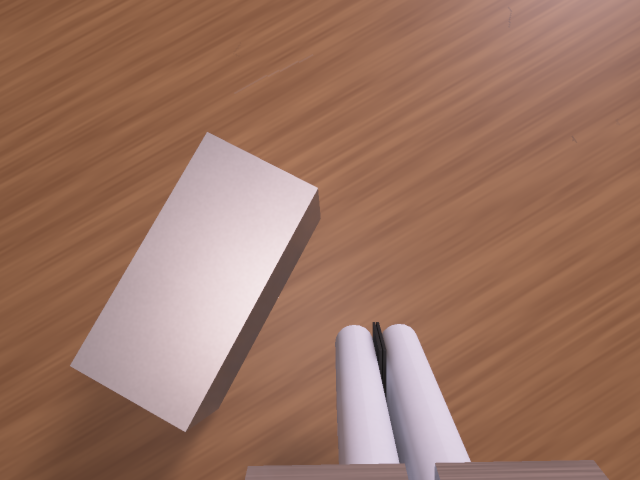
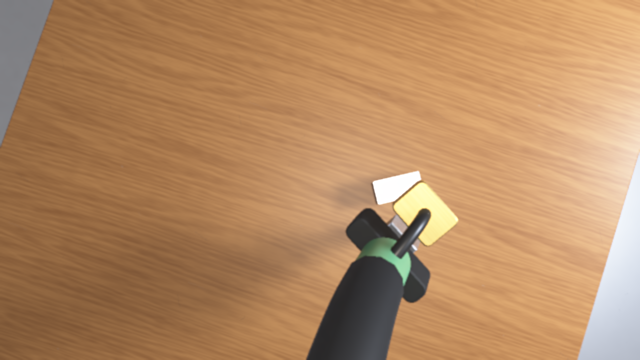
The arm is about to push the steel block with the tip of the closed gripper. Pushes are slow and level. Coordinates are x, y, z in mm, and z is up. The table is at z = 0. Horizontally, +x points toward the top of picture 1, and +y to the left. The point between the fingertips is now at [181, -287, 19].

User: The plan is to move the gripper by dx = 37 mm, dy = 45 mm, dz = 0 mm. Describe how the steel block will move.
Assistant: It slides, and turns counterclockwise by about 30° (seen from above).

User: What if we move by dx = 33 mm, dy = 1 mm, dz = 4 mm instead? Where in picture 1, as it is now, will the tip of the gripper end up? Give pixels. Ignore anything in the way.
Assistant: [369, 222]

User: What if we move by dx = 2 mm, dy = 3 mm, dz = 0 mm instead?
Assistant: [362, 359]

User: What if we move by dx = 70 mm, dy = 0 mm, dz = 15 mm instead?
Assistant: [376, 50]

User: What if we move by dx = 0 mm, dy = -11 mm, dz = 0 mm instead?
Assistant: [426, 370]

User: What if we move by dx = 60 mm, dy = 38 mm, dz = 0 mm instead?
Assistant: [216, 121]
